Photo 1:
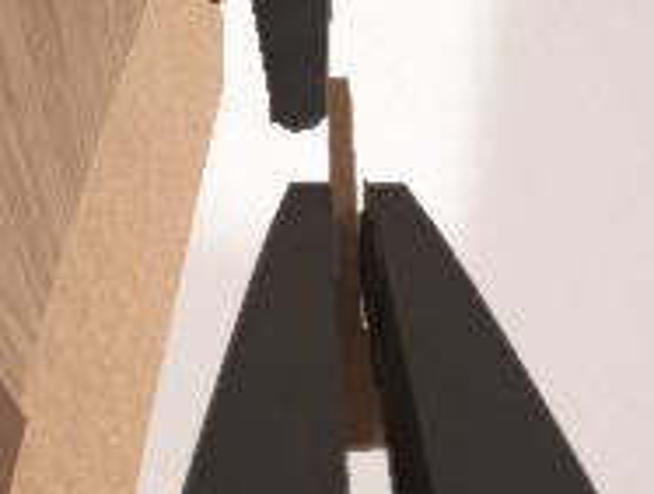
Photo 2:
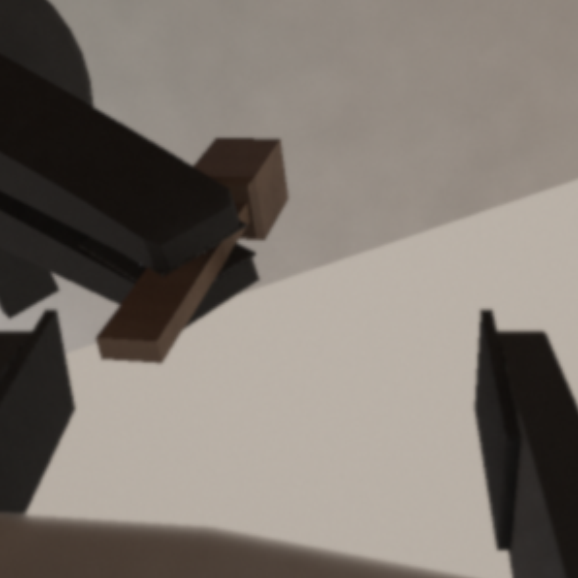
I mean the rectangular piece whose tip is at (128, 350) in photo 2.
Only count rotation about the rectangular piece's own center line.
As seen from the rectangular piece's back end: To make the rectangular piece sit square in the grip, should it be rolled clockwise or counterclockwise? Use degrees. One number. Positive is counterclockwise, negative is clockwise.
-8
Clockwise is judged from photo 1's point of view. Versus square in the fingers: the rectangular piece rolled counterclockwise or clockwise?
counterclockwise
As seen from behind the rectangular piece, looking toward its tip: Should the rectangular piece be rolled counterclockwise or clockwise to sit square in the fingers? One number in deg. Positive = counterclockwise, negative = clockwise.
-8
